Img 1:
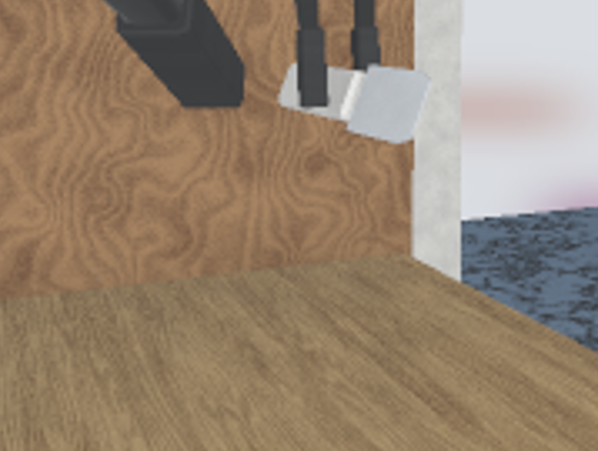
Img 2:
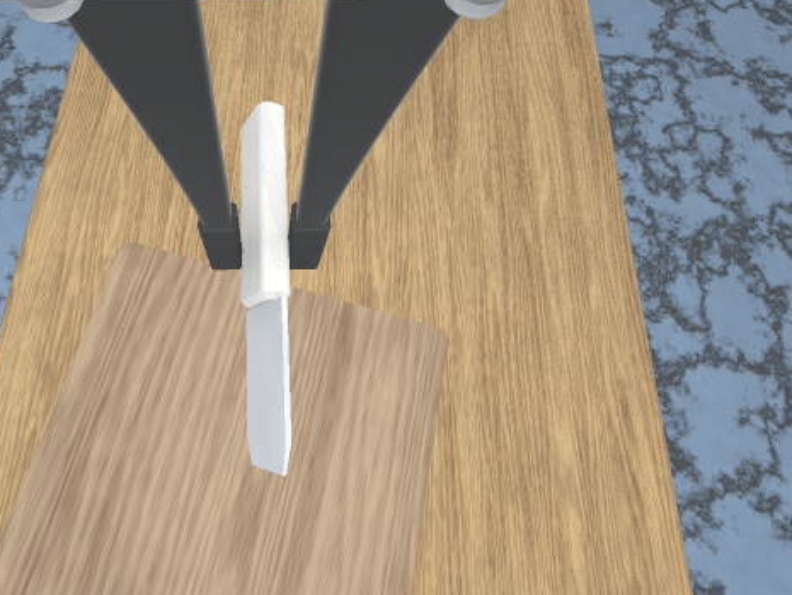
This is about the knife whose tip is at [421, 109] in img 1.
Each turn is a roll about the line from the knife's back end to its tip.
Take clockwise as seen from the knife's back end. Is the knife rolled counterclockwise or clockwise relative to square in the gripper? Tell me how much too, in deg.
23° counterclockwise
